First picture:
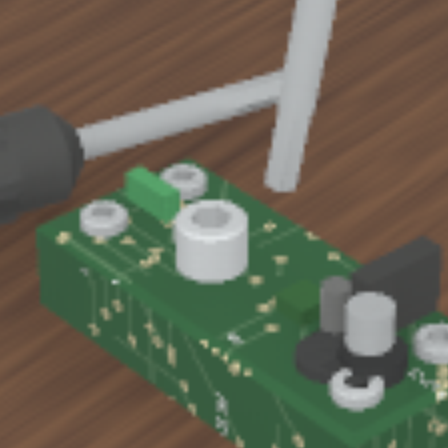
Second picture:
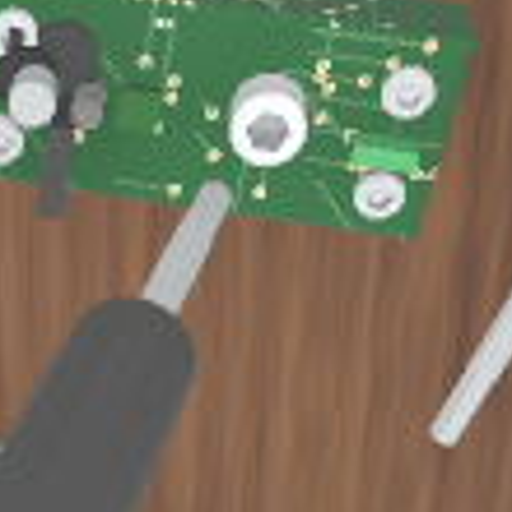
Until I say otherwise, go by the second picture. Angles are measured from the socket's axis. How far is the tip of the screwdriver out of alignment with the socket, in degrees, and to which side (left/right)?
12 degrees, right
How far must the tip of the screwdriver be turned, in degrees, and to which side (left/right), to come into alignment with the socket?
12 degrees, left
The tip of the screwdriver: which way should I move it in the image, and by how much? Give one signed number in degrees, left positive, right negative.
12°
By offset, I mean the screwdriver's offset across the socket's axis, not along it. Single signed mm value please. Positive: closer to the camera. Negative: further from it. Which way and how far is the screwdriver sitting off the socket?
-5
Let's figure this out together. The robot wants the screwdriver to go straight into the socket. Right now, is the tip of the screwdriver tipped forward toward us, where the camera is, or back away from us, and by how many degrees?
Back away from us, 2 degrees.
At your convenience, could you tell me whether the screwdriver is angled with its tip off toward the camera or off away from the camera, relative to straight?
Away
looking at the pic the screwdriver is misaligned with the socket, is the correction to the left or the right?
to the right
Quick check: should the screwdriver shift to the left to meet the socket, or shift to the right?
It should shift to the right.
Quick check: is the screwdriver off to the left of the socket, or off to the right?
It's off to the left.
